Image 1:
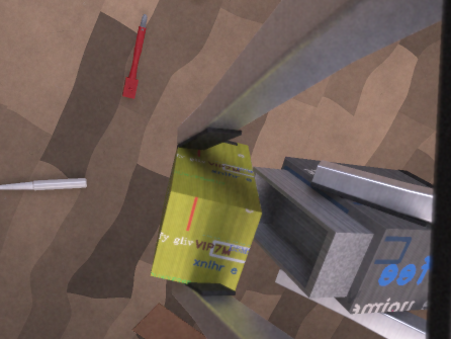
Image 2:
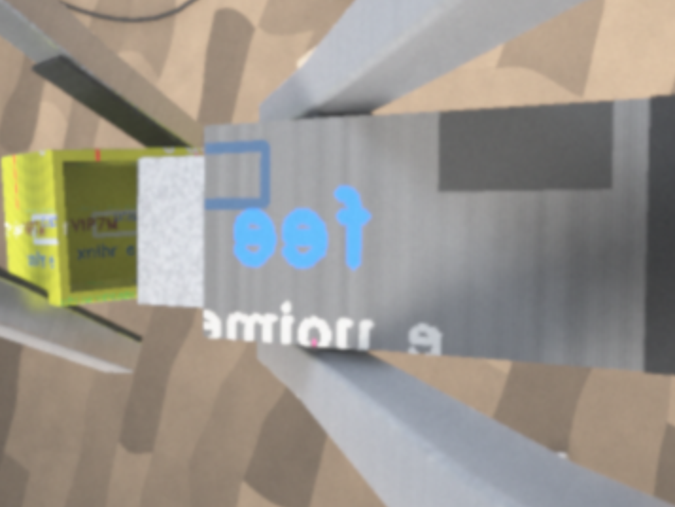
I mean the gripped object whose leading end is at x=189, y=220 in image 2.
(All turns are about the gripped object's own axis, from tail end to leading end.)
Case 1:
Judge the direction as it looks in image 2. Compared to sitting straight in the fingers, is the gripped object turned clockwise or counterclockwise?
Counterclockwise
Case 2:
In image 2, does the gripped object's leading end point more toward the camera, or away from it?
Toward
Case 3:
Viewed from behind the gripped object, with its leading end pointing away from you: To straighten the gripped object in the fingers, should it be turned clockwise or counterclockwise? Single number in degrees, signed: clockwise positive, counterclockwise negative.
-27
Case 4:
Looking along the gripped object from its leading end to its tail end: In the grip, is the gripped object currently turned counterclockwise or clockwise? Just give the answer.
Counterclockwise
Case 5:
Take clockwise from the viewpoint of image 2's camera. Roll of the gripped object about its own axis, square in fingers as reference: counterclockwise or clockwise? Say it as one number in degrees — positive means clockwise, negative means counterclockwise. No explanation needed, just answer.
-27
